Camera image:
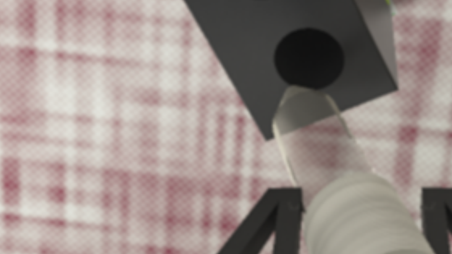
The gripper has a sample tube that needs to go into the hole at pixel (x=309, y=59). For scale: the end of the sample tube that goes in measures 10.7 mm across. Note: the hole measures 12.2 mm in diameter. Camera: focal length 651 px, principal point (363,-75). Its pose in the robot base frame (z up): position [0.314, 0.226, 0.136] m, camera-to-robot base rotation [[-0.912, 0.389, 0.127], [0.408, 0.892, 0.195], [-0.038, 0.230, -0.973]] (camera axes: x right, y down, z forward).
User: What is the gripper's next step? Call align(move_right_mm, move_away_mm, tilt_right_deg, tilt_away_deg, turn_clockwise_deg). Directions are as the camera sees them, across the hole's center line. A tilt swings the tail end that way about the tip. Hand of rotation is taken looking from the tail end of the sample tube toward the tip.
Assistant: align(1.8, -6.6, -18, 7, 0)

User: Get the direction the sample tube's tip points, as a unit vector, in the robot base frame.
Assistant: [0.32, -0.16, -0.93]

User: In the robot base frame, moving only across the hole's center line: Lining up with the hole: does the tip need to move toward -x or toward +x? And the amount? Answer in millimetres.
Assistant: 5.2 mm -x

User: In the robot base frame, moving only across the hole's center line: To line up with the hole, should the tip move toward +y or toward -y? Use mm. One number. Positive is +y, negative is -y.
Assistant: -4.4

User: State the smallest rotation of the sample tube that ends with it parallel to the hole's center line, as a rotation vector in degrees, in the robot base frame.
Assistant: [4, 19, -2]
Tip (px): (292,92)
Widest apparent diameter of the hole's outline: 71 px
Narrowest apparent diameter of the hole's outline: 62 px
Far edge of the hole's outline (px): (304,90)
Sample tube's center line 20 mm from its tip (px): (323,157)
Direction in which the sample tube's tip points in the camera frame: [-0.32, -0.23, 0.92]
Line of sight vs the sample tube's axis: 31°

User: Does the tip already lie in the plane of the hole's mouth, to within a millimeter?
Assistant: Yes
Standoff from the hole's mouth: 0.6 mm
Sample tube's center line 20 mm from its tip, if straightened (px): (278,170)
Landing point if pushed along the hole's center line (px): (293,91)
